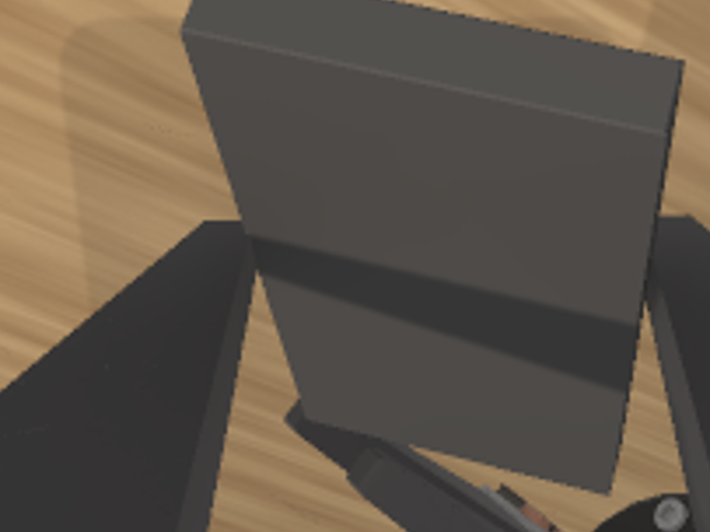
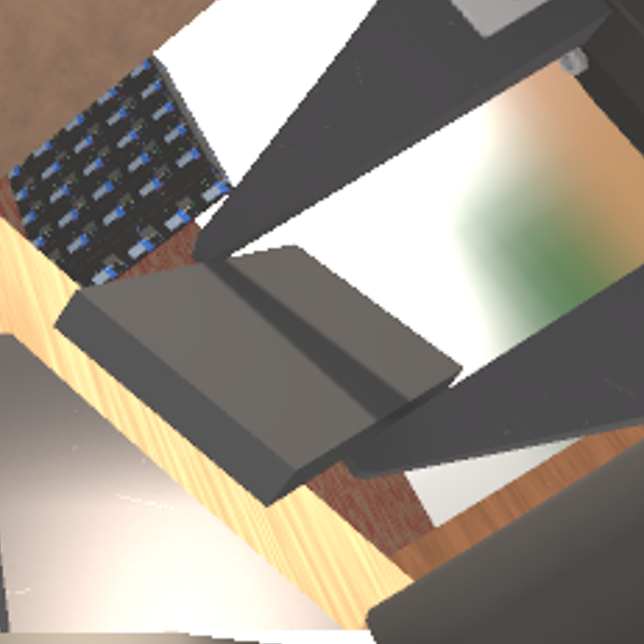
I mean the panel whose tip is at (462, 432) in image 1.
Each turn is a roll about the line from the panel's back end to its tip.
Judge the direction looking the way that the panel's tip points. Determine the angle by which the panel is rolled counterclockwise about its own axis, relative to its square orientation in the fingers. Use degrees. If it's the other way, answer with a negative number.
-16

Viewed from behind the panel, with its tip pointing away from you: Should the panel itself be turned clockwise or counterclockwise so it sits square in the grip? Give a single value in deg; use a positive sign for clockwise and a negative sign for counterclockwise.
-16

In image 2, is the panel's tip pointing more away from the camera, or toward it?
toward

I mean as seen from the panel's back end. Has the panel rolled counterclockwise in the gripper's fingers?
no
